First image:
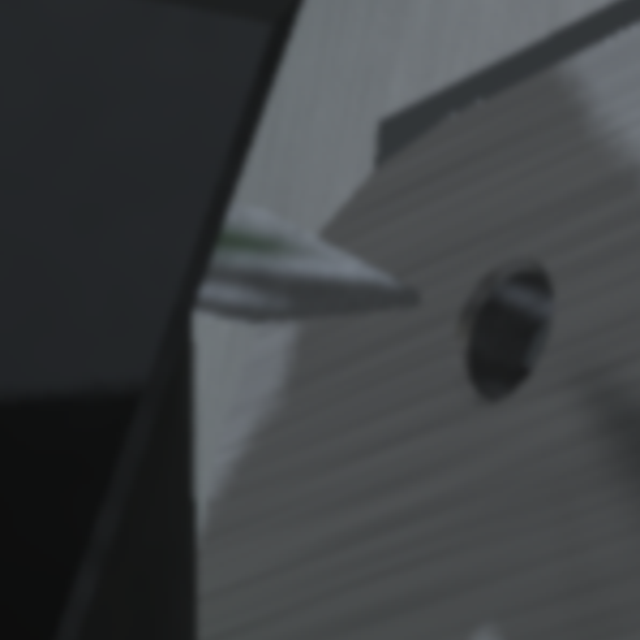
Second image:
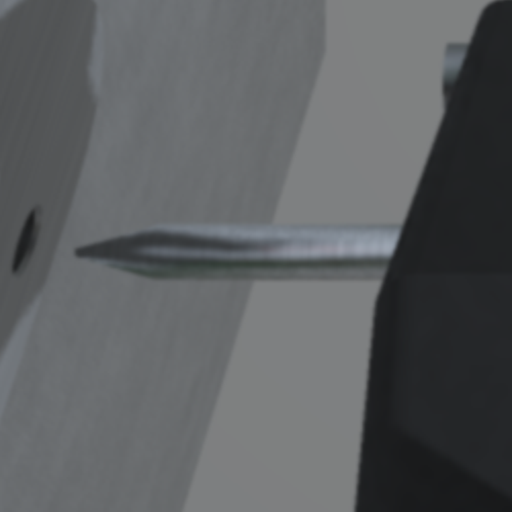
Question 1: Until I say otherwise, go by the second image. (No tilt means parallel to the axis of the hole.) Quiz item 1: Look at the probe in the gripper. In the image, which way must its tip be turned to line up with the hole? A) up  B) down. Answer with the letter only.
A
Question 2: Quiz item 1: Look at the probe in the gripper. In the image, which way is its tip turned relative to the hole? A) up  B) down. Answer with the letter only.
B
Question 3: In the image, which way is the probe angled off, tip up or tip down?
Tip down
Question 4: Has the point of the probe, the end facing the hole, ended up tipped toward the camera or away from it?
Away from it
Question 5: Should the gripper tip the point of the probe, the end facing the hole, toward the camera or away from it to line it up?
Toward the camera
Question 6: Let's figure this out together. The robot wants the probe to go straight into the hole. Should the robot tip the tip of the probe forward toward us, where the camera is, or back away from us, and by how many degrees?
Forward toward us, 8 degrees.
